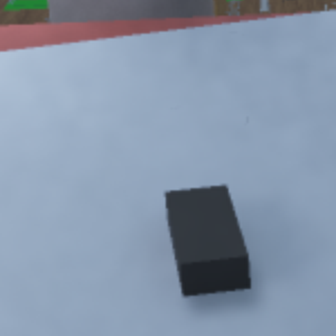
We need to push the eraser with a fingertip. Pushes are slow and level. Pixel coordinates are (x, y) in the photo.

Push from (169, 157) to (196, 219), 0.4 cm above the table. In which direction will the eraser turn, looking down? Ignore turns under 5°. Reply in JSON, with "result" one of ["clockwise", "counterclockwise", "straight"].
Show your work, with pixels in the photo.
In the photo, it goes mostly down.
The center of mass is at (205, 237). Projected to the push's height, it's at (206, 242).
The push's line passes through the center of mass.
Pushing down, through the center of mass, slides it with almost no turn.
Answer: {"result": "straight"}
